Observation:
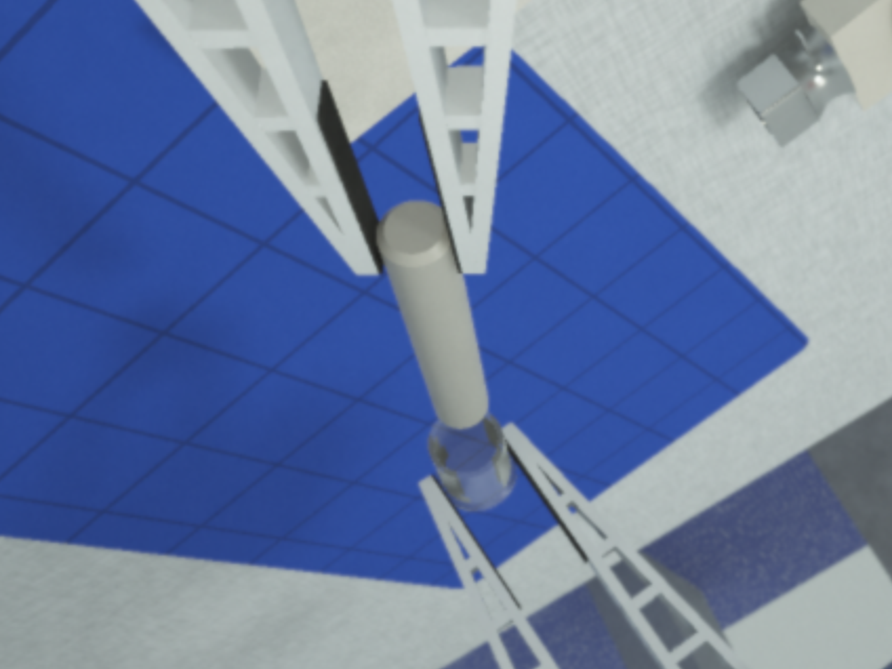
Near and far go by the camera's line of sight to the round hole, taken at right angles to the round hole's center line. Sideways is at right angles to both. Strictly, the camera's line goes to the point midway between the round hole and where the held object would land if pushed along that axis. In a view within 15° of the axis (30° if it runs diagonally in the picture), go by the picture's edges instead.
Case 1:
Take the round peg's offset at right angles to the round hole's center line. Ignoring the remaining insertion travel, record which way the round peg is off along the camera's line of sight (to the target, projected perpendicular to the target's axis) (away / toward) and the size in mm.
Away, 1.7 mm
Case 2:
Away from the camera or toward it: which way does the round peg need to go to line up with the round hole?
toward
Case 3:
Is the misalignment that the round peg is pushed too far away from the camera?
Yes
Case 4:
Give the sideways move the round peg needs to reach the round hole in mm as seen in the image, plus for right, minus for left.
-1.9 mm
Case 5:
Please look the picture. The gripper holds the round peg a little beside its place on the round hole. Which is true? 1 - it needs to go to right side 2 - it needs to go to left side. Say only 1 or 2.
2
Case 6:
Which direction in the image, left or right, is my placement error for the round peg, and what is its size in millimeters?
Right, 1.9 mm
